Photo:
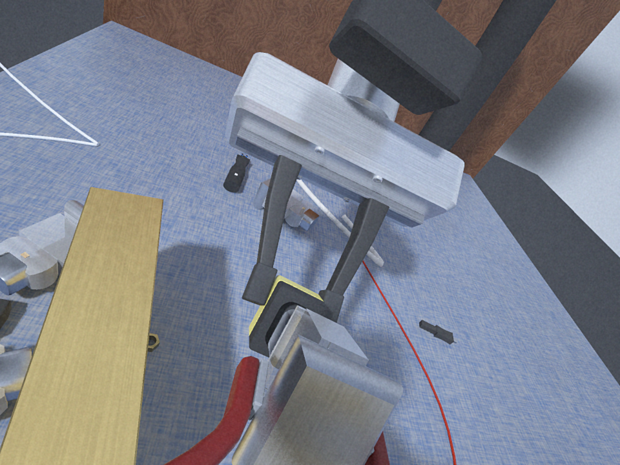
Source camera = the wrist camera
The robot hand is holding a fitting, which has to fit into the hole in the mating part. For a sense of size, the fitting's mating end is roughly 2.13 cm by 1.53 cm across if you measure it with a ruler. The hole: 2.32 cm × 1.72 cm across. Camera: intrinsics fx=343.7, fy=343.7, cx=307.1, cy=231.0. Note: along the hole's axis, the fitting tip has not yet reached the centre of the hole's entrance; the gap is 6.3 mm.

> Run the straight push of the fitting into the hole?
Yes. It's lined up and straight, so push it straight in.
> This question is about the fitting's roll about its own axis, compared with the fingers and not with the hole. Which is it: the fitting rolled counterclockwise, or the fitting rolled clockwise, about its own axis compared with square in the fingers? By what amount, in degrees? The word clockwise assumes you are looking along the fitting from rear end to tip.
0°
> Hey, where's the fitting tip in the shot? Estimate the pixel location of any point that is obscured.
(291, 334)
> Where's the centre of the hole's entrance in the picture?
(290, 328)
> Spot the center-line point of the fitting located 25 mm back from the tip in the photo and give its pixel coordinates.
(300, 361)
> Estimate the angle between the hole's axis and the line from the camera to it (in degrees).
22
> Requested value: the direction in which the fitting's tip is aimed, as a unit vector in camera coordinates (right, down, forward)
[-0.17, -0.09, 0.98]
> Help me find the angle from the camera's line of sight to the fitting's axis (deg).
23
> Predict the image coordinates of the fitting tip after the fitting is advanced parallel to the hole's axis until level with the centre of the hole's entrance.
(290, 328)
